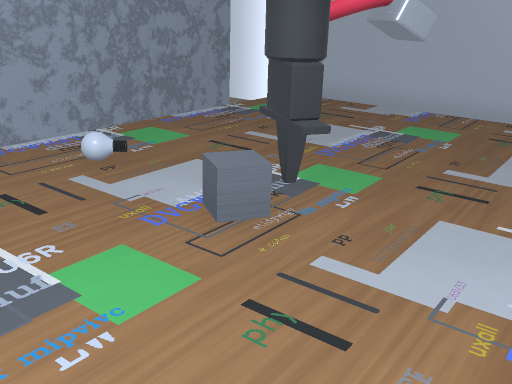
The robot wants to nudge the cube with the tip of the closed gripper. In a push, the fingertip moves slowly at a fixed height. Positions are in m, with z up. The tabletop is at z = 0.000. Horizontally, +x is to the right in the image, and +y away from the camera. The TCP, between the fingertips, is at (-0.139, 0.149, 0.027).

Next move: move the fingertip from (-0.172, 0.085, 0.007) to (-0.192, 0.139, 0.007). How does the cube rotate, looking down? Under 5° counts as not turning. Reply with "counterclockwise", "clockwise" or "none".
clockwise
